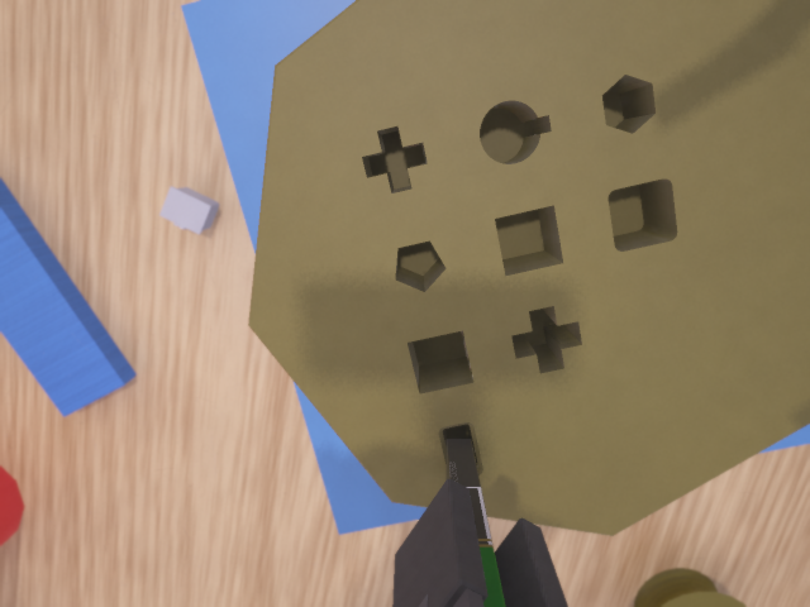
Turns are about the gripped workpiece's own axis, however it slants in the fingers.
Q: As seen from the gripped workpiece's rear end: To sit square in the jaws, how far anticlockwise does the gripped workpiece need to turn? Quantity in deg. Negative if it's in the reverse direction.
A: -31.8
